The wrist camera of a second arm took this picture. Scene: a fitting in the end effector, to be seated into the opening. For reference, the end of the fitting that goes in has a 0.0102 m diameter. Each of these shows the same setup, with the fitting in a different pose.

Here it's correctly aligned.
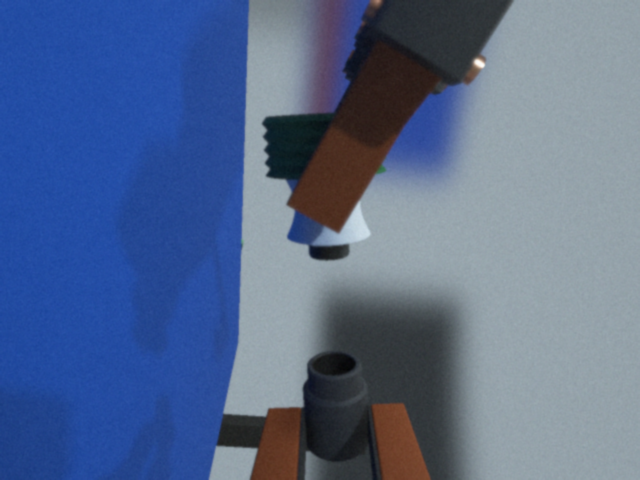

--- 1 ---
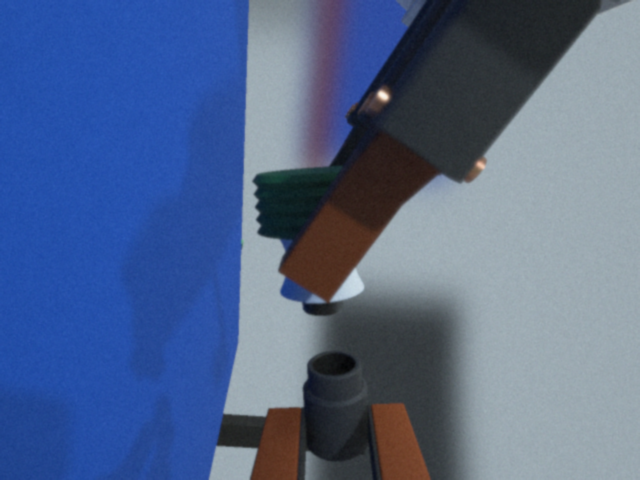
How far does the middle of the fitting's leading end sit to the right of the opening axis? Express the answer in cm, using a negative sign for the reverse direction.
-0.2
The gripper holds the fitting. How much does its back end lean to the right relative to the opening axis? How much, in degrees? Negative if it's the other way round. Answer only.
-1.2
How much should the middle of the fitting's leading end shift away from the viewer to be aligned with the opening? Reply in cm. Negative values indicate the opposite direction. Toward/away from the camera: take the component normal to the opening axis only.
+0.5
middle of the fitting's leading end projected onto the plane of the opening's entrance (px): x=326, y=373
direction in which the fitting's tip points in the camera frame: [0.07, 0.98, 0.21]

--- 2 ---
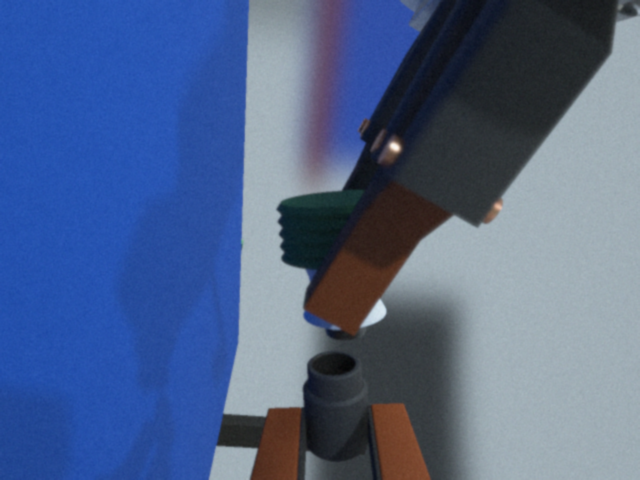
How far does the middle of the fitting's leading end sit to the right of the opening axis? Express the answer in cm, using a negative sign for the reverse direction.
+0.3
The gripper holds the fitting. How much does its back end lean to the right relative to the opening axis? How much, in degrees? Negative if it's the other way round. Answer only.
-1.7
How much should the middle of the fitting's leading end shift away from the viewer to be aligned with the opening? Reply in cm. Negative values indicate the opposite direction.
+0.4
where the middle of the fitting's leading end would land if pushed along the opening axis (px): x=347, y=371
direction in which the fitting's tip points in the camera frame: [0.08, 0.97, 0.23]

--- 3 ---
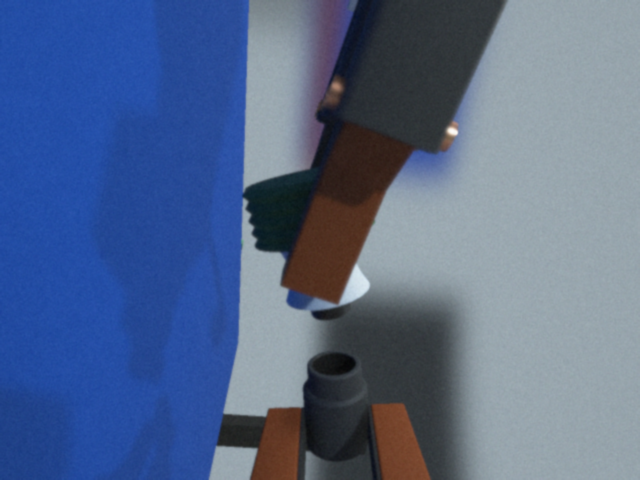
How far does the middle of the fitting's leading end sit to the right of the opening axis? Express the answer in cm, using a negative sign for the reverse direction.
0.0
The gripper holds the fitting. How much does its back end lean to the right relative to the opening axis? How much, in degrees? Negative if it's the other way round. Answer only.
-9.1
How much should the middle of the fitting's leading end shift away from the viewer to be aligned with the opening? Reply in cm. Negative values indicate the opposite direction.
+0.5
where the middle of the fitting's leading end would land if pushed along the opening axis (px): x=334, y=374
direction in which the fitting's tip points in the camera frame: [0.20, 0.95, 0.25]

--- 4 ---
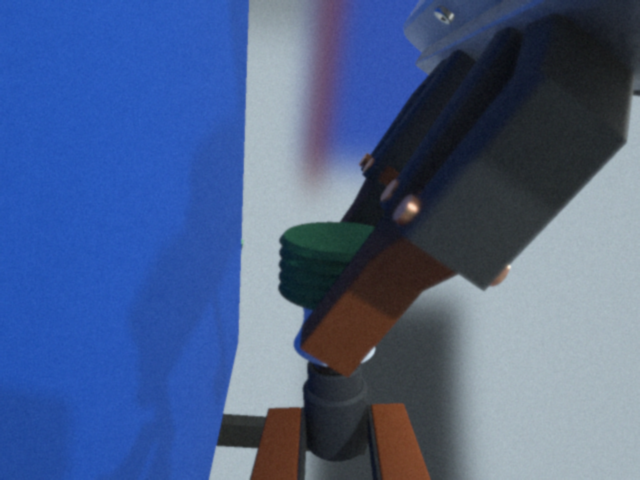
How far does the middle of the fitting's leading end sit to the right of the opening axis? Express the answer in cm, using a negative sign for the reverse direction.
0.0
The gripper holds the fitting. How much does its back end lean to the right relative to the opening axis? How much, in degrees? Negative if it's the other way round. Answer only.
+5.1
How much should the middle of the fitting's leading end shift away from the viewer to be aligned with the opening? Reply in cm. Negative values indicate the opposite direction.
+0.4
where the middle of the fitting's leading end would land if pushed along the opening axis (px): x=333, y=372
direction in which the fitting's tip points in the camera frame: [-0.04, 0.96, 0.28]

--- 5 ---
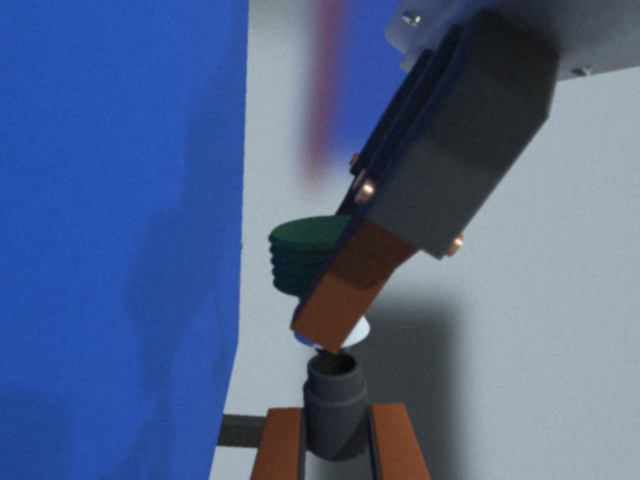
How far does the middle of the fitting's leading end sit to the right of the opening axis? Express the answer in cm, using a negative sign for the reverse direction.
0.0
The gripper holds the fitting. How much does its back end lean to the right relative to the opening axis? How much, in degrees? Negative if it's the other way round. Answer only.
-1.6
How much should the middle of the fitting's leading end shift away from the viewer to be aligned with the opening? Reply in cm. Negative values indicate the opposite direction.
-0.4
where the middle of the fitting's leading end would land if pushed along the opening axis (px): x=332, y=355
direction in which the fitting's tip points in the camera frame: [0.07, 0.96, 0.28]
